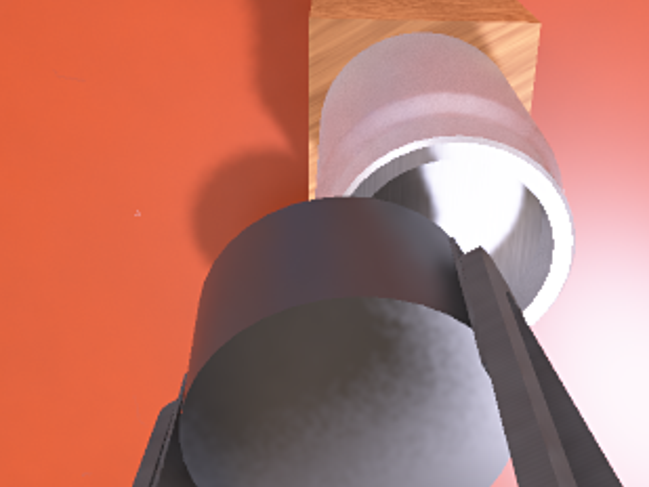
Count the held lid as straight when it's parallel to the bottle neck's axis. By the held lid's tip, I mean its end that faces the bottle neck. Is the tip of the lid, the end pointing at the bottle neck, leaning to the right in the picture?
No
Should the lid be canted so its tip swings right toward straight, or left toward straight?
Right
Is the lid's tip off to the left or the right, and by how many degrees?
The left, 3°
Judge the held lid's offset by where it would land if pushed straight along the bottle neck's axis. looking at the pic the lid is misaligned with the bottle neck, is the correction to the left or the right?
to the right
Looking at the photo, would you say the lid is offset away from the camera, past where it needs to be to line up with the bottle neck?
Yes
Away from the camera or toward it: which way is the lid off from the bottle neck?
away
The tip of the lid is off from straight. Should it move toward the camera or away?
away
